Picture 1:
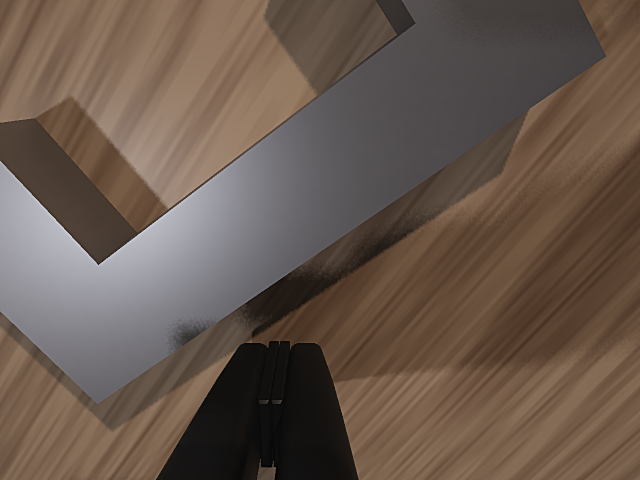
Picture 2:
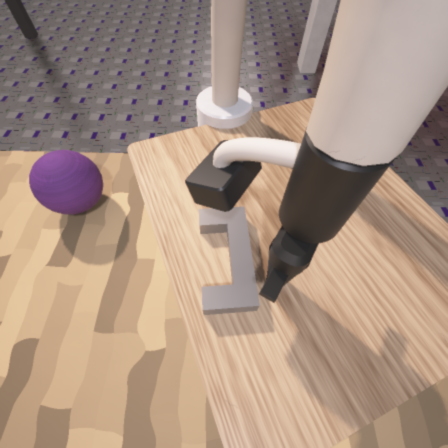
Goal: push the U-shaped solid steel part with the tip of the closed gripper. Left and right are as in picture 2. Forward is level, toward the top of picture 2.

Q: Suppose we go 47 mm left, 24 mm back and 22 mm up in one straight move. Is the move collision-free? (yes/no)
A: no
